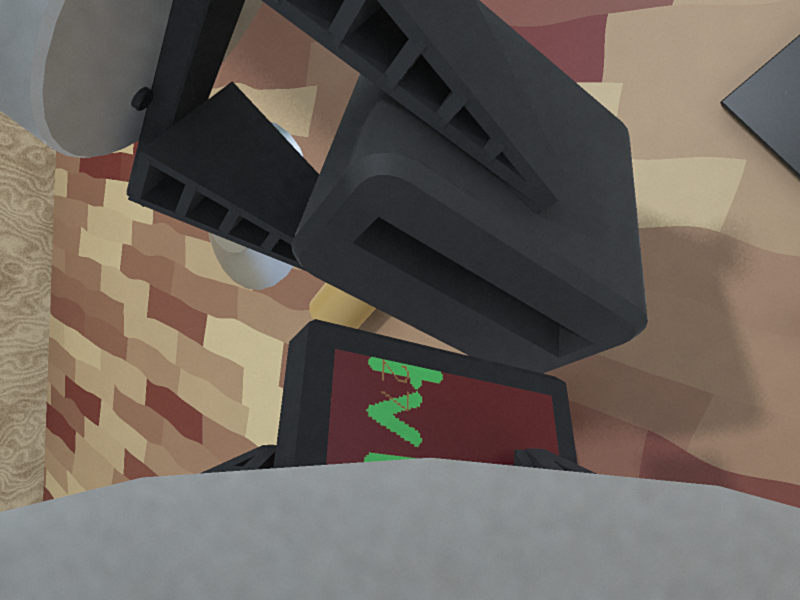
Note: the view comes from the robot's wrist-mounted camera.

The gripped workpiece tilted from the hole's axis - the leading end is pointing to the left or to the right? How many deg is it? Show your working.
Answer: Leading end at [439, 356]
10 mm back along its center line: [441, 409]
If it were straight, that would be at [431, 406]
The difference has a component of 9.5 px to the right
At about 5.65 px/mm, that's 9.5 / 5.65 = 1.7 mm
Its rear end leans asin(1.7 / 10) = 10° that way, so its leading end points to the left
Final answer: left, 10 deg
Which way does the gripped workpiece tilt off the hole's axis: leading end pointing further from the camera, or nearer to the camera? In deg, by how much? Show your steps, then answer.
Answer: If it were straight, the gripped workpiece would be seen about 62° from end-on
It's seen about 69° from end-on
Its rear end leans 69 - 62 = 7° further from the camera, so its leading end points nearer to the camera
Final answer: nearer, 7 deg
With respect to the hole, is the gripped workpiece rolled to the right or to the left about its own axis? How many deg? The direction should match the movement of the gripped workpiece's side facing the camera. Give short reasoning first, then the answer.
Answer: Across its leading end, its midline runs from [307, 325] to [543, 380]
Matched to the hole, that would run from [310, 323] to [539, 381]
So it's rolled about 2° to the left
Final answer: left, 2 deg
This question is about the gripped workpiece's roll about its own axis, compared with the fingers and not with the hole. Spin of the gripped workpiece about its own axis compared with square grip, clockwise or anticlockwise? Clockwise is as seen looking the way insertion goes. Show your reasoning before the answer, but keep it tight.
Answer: Across its leading end, its midline runs from [307, 325] to [543, 380]
Square in the fingers, that would run from [300, 354] to [579, 358]
So it's rolled about 30° clockwise
Final answer: clockwise
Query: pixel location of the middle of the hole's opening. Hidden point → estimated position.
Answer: [480, 296]
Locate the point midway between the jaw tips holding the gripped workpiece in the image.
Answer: [403, 470]
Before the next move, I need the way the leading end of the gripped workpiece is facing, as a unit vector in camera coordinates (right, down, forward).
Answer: [0.01, -0.89, 0.46]
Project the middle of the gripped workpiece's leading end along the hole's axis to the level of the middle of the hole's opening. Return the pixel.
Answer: [450, 289]
